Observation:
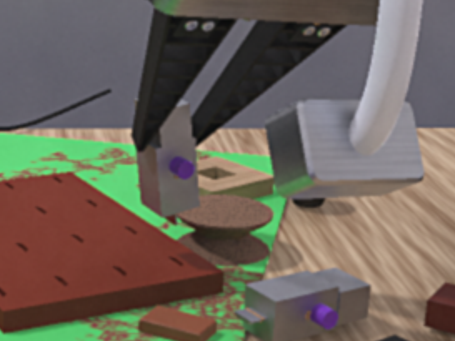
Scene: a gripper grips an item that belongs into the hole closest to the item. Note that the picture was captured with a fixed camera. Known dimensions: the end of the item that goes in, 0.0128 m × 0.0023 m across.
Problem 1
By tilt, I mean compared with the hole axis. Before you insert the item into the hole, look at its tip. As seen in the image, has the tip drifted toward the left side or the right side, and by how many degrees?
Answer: The right side, 7 degrees

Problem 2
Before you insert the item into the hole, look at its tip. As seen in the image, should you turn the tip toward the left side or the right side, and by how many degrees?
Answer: The left side, 7 degrees

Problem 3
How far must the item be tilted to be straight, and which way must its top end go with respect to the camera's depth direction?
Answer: 6 degrees, top end away from the camera

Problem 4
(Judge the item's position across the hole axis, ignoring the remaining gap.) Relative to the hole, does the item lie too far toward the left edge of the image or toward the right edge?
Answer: It lies too far toward the left edge.
